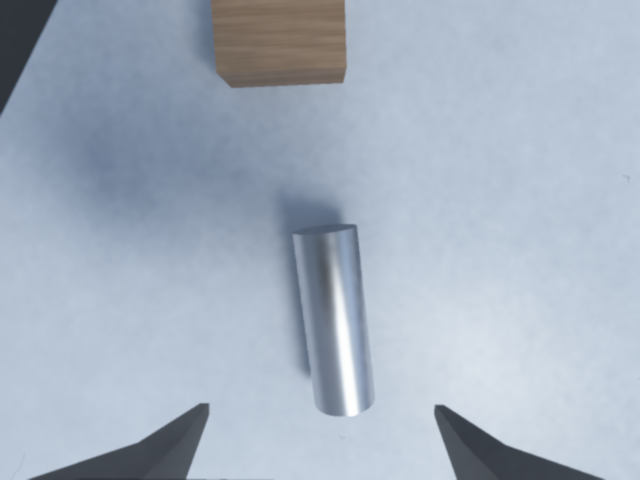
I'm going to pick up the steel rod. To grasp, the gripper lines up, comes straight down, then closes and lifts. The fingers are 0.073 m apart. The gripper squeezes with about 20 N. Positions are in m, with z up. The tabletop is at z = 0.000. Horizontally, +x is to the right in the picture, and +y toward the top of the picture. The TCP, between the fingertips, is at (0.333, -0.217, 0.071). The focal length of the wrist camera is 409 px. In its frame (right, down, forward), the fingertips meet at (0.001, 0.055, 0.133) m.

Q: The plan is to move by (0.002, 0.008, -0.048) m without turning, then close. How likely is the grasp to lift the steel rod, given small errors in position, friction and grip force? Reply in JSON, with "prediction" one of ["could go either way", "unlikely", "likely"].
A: {"prediction": "unlikely"}
